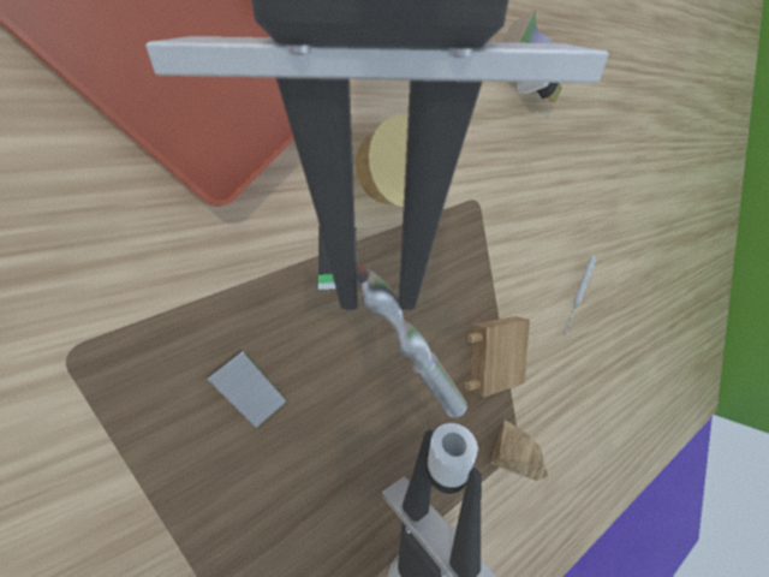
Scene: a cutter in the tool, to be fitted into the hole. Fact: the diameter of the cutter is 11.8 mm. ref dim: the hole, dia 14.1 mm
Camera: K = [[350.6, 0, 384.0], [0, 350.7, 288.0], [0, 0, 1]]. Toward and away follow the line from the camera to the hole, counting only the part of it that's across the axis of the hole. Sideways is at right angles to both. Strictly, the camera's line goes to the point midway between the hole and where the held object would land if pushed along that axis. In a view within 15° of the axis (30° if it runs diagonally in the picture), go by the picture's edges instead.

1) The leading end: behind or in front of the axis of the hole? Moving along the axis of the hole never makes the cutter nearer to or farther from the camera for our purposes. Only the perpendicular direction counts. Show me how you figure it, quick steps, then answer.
Leading end at (456, 407), hole at (454, 444)
Gap along the axis ≈ 31.7 mm
Pushed straight in, it lands at (449, 437)
Its miss has a component of 5.0 px away from the viewer
Scale that way ≈ 1.65 px/mm
Offset = 5.0 / 1.65 = 3.0 mm
So: Behind
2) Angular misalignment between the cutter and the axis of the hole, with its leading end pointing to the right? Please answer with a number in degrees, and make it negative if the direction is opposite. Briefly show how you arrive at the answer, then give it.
Leading end at (456, 407)
50 mm back along its center line: (418, 354)
If it were straight, that would be at (471, 343)
The difference has a component of 48.3 px to the left
At about 2.38 px/mm, that's 48.3 / 2.38 = 20.3 mm
Its tail end leans asin(20.3 / 50) = 24° that way, so its leading end points to the right
So: 24
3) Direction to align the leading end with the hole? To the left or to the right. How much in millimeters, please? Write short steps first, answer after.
Leading end at (456, 407), hole at (454, 444)
Gap along the axis ≈ 31.7 mm
Pushed straight in, it lands at (449, 437)
Its miss has a component of 6.0 px to the left
Scale that way ≈ 1.83 px/mm
Offset = 6.0 / 1.83 = 3.3 mm
So: Right, 3.3 mm
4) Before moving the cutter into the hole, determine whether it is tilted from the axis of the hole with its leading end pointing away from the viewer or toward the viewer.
Away
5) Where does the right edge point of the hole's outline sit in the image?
(466, 448)
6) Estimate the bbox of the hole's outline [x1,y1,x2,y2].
[441, 432, 466, 456]
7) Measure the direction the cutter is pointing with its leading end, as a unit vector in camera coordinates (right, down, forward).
[0.45, 0.66, 0.59]
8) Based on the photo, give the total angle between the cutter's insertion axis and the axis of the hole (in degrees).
26°
